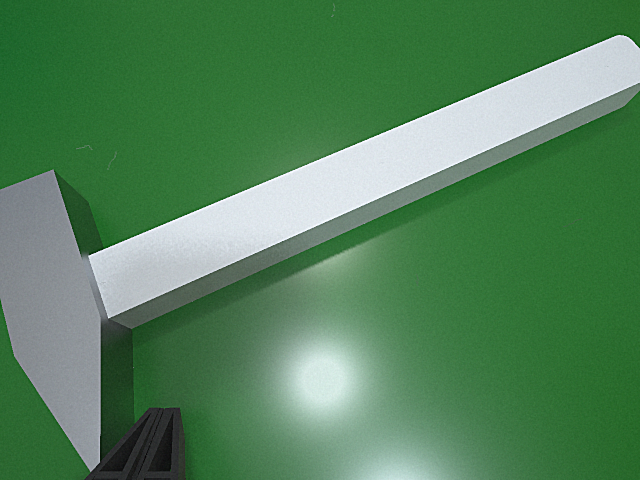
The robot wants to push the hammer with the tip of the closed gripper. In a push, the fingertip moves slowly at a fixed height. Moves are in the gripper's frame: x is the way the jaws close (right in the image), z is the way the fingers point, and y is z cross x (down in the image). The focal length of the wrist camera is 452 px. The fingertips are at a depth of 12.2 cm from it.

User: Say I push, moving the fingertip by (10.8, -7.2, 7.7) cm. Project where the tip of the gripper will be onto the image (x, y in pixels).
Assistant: (506, 102)

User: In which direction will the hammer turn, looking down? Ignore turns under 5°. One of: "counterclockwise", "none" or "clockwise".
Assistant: counterclockwise

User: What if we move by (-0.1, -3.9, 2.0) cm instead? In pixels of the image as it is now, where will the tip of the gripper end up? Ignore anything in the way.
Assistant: (164, 258)
